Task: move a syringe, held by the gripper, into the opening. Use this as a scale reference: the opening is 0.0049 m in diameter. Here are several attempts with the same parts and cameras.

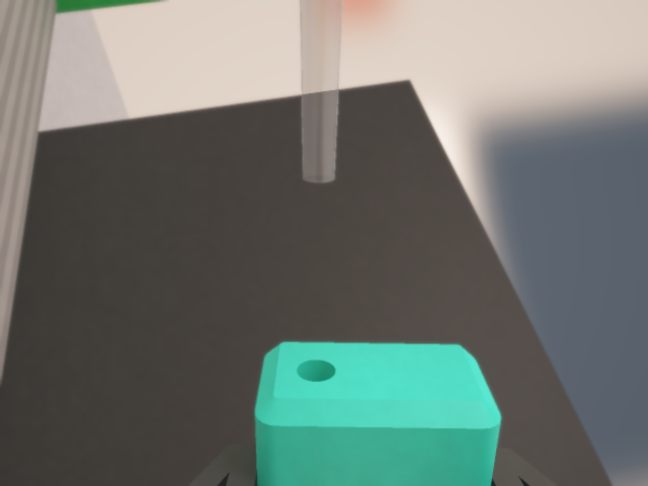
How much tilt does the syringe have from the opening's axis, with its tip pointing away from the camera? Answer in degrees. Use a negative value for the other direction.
0
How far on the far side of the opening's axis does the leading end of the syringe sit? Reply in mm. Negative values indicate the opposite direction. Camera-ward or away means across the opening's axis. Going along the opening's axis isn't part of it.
0
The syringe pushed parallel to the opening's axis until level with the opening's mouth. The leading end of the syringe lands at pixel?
[316, 370]
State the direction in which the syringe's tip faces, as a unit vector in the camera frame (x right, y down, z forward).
[-0.02, 0.94, 0.35]

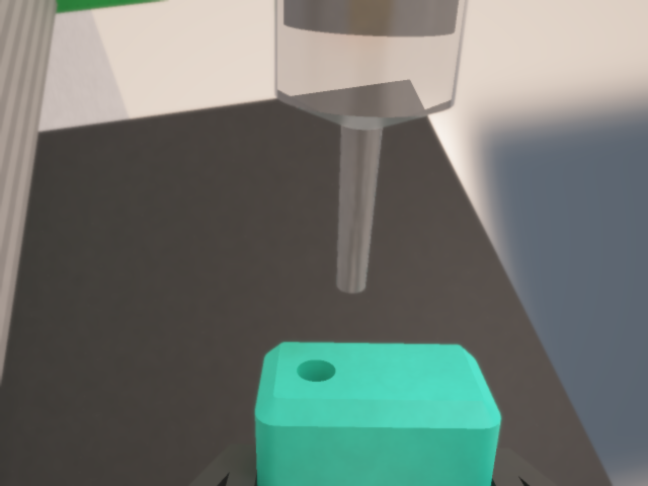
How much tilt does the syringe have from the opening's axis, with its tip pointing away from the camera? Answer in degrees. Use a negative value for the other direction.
+5
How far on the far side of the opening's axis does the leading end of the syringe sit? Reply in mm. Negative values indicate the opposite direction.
+1
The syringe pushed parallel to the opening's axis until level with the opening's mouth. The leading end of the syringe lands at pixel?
[347, 366]
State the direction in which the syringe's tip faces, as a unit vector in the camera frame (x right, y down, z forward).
[-0.04, 0.90, 0.44]

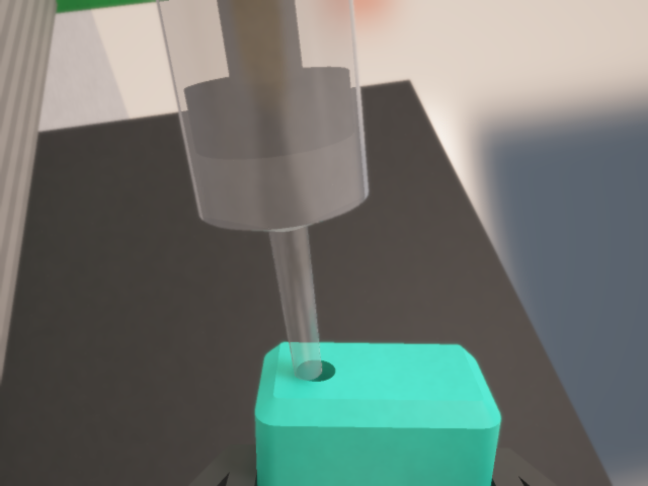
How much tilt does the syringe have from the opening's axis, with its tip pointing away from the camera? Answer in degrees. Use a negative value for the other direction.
+2
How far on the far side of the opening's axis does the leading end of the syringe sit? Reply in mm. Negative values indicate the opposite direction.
-1
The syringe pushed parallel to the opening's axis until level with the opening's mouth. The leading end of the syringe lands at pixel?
[308, 374]
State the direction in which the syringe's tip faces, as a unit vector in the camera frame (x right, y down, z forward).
[0.11, 0.92, 0.38]

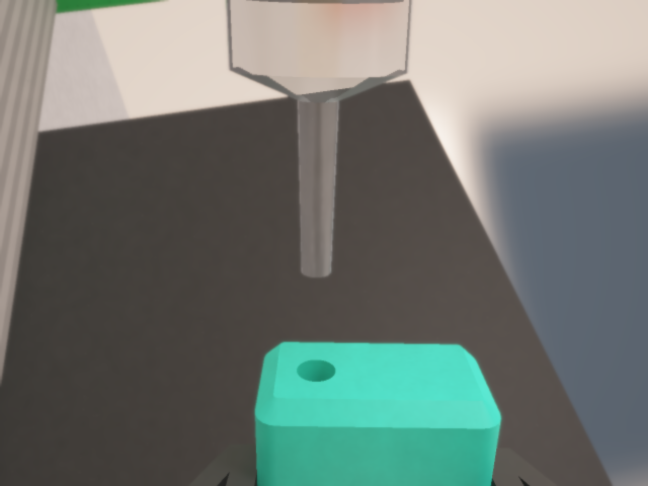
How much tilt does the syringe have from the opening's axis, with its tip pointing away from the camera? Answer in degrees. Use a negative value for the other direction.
0
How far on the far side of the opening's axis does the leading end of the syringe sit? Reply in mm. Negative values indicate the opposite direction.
0
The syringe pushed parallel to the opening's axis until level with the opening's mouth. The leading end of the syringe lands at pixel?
[314, 370]
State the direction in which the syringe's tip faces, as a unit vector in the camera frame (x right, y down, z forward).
[-0.02, 0.94, 0.35]

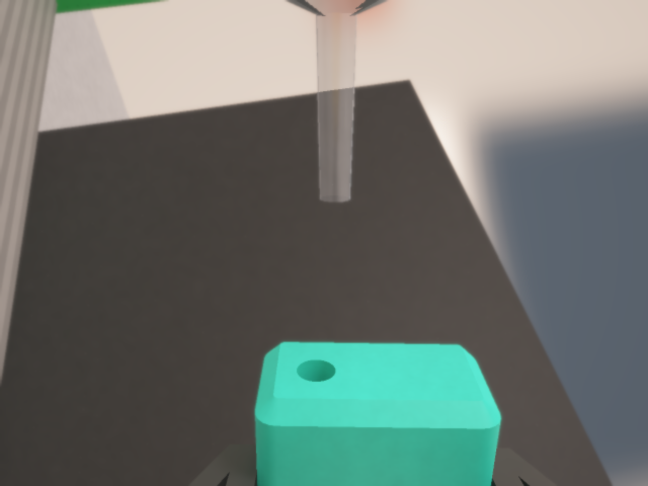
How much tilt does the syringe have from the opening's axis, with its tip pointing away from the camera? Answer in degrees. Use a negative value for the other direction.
-4
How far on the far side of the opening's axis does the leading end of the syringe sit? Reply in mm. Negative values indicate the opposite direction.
+2
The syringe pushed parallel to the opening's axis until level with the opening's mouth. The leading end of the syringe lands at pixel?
[331, 364]
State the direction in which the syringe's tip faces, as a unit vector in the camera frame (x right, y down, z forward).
[0.00, 0.96, 0.30]
